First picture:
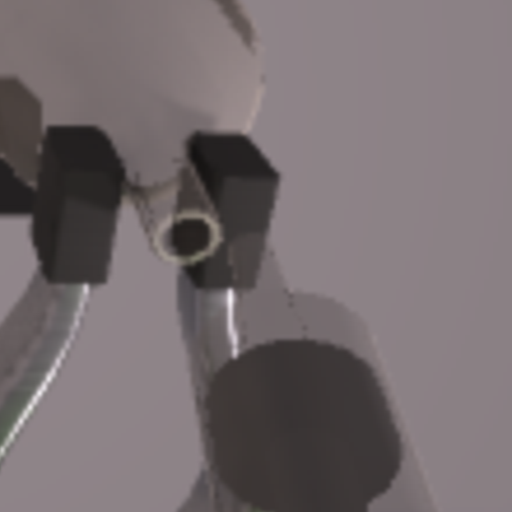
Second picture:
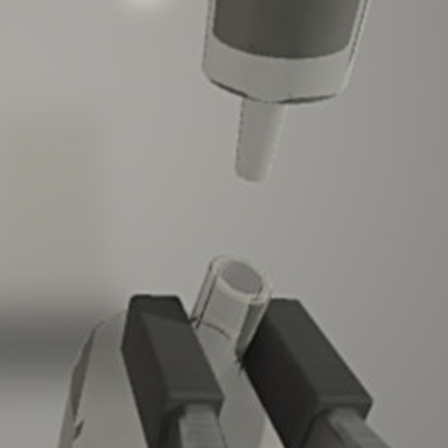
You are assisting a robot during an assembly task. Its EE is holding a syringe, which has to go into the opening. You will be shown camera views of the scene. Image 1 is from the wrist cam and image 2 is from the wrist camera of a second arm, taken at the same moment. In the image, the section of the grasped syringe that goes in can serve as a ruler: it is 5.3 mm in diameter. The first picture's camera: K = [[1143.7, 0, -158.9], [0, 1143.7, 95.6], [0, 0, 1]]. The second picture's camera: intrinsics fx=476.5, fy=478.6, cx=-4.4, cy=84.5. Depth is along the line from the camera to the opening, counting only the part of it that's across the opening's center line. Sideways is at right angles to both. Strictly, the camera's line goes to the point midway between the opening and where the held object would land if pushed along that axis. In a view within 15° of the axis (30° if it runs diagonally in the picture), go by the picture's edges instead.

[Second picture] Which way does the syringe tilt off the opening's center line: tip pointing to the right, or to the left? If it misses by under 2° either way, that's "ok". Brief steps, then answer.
Tip at (251, 171)
20 mm back along its center line: (275, 43)
If it were straight, that would be at (300, 42)
The difference has a component of 23.0 px to the left
At about 9.39 px/mm, that's 23.0 / 9.39 = 2.4 mm
Its rear end leans asin(2.4 / 20) = 7° that way, so its tip points to the right
=> right
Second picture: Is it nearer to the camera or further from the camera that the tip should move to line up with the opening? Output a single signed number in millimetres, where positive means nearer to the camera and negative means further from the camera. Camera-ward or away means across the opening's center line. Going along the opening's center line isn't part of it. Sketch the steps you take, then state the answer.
The second picture: tip at (251, 171), opening at (240, 276)
The first picture: tip at (251, 249), opening at (186, 238)
Let g be the gap along the axis, d the offset away from the second picture's camera, and s the offset to the right in the second picture
s ≈ -3.5 mm
In the second picture it looks 13.8 mm out along the axis: 0.73 g + 0.69 d + 0.02 s = 13.8
In the first picture it looks 5.4 mm across the axis (right is positive): 0.92 d + 0.39 s = 5.4
Solving: g = 12.0 mm, d = 7.4 mm
=> 7.4
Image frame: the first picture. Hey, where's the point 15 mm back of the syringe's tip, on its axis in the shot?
(278, 351)
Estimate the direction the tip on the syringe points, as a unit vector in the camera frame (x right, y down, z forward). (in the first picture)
[0.14, -0.49, 0.86]
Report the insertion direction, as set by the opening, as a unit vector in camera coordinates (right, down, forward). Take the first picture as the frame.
[-0.01, -0.51, 0.86]
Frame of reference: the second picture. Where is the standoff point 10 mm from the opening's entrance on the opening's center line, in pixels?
(262, 224)
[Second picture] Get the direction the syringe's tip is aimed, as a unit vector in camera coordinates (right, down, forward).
[0.12, 0.87, 0.49]
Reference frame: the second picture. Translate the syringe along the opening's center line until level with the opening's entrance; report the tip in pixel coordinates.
(228, 233)
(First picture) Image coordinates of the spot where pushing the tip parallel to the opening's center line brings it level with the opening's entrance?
(216, 181)
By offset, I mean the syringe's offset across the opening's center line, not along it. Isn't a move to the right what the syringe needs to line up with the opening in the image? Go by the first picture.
No
